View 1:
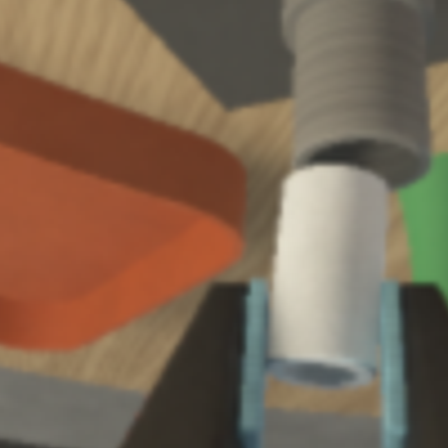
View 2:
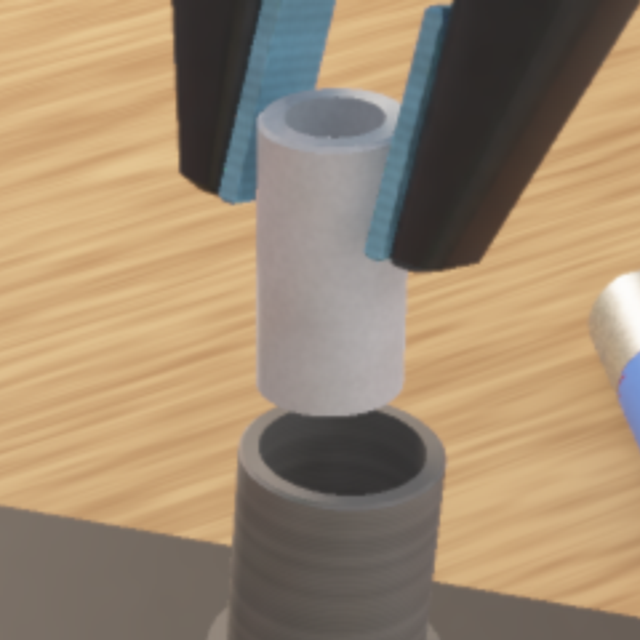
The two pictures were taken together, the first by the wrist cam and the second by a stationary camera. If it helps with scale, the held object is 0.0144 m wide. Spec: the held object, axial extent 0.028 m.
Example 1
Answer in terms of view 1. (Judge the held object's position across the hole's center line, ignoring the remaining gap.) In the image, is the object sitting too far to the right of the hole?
No

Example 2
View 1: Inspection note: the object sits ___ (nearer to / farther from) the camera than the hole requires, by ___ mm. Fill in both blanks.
Nearer to, 2.7 mm

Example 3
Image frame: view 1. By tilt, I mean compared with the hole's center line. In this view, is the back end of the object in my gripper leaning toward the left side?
Yes
